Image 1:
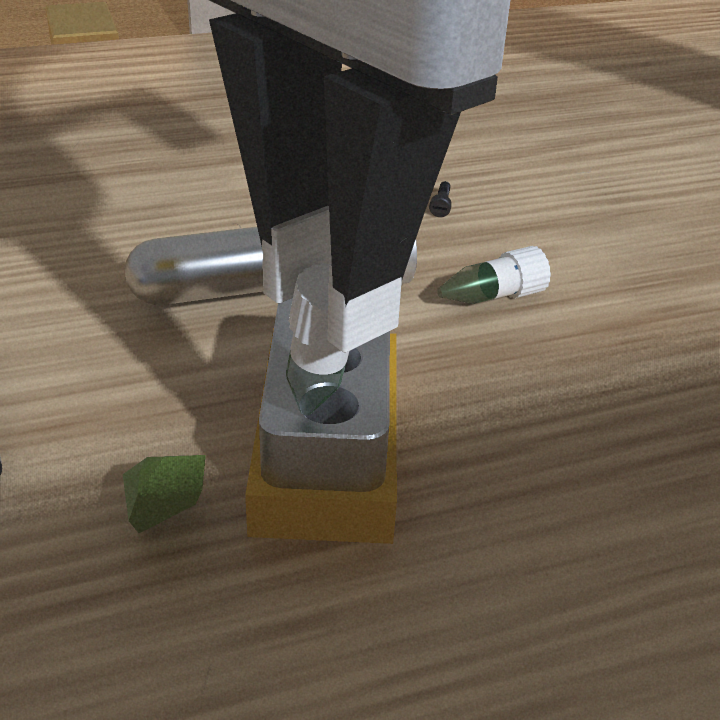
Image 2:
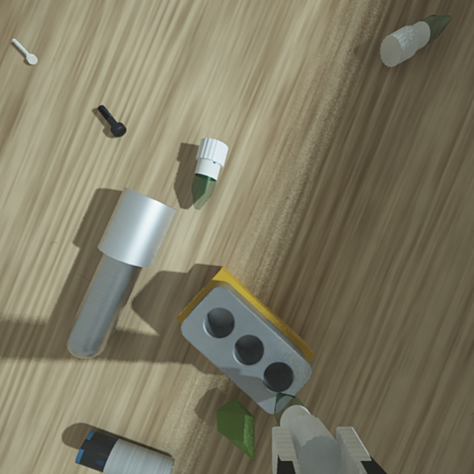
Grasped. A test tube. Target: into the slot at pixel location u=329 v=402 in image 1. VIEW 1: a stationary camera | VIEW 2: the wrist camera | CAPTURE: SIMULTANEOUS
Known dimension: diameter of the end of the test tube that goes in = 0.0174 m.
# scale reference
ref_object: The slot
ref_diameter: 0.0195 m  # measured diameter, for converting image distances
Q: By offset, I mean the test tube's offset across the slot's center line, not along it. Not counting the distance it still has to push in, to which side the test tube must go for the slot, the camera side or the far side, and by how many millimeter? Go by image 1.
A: To the far side, 6.6 mm.
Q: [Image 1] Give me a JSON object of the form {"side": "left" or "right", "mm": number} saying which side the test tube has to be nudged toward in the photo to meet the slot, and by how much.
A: {"side": "right", "mm": 7.5}
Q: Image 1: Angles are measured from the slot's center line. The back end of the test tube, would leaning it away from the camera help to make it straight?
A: Yes
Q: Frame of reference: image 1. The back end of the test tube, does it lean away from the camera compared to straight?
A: No
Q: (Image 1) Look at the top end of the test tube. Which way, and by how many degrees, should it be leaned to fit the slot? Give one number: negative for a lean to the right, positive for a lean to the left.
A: +9°
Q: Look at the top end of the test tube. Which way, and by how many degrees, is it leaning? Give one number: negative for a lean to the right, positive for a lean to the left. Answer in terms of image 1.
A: -9°
